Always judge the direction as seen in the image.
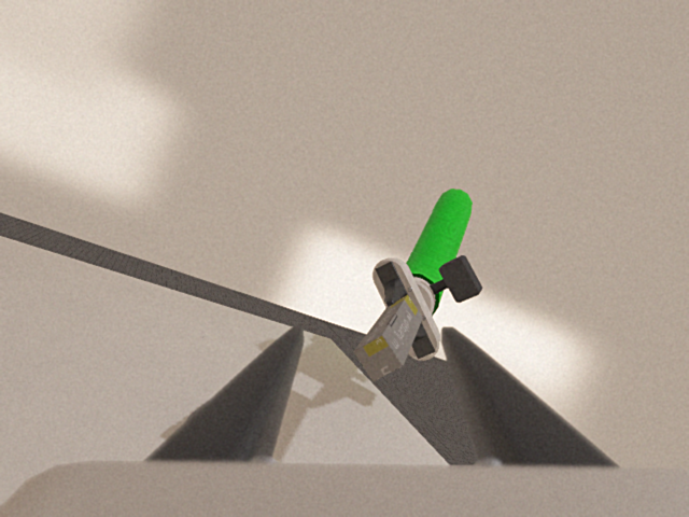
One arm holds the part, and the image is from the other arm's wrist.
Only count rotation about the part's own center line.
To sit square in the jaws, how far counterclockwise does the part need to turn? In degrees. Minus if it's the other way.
-7
